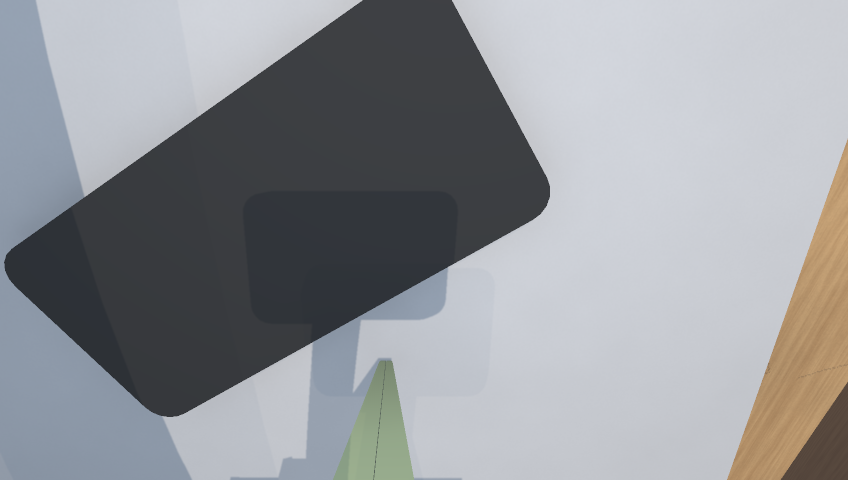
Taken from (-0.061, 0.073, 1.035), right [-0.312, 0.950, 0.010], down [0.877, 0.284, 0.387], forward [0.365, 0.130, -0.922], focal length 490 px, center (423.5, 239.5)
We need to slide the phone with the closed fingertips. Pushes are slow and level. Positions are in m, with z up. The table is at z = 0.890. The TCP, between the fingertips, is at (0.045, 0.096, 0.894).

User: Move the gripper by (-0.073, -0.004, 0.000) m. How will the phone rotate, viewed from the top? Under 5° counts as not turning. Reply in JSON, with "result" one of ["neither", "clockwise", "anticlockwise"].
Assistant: {"result": "anticlockwise"}
